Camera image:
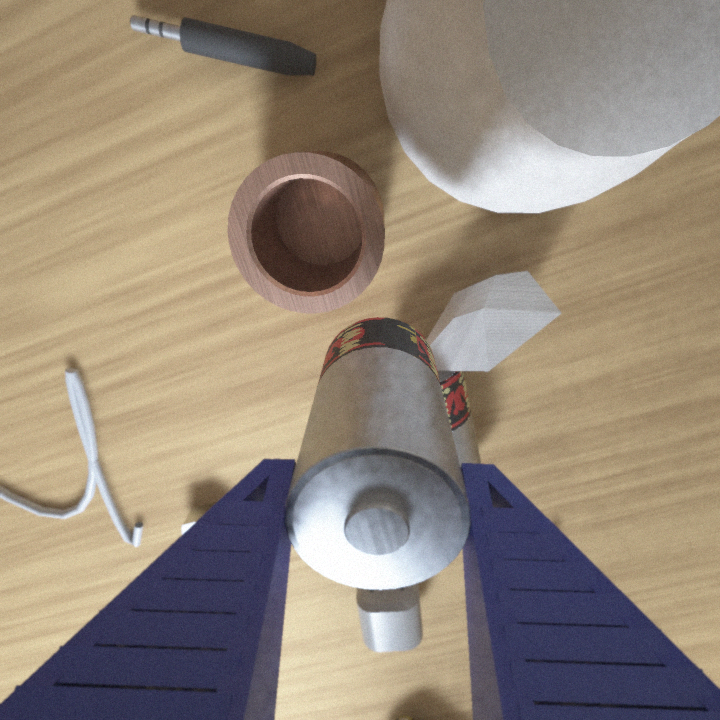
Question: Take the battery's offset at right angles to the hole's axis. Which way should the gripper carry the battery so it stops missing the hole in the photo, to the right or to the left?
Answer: It should carry it to the left.
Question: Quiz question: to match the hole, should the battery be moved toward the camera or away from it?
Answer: Toward it
